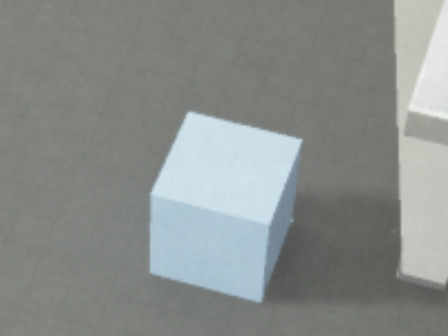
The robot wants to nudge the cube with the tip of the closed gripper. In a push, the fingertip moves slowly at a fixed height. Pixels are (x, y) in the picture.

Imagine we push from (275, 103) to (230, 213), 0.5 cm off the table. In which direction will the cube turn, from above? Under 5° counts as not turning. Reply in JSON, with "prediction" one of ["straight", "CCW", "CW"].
{"prediction": "straight"}
